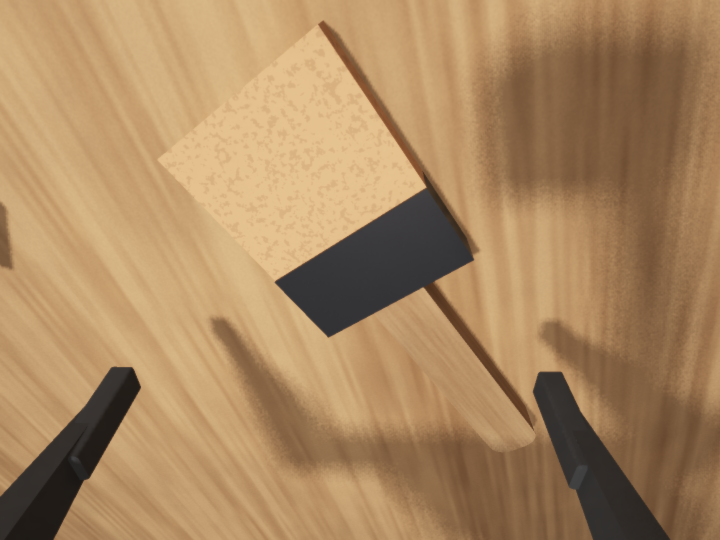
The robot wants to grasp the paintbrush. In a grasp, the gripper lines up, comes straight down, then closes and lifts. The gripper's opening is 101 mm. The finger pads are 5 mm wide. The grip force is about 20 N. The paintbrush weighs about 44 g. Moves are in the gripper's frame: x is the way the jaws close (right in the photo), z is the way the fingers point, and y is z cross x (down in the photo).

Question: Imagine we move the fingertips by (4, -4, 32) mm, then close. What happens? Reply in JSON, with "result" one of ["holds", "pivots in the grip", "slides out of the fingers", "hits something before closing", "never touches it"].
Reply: {"result": "holds"}

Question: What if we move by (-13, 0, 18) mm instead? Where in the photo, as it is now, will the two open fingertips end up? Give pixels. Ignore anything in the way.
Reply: (122, 329) and (469, 332)

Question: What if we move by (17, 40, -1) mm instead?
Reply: (228, 474) and (565, 480)
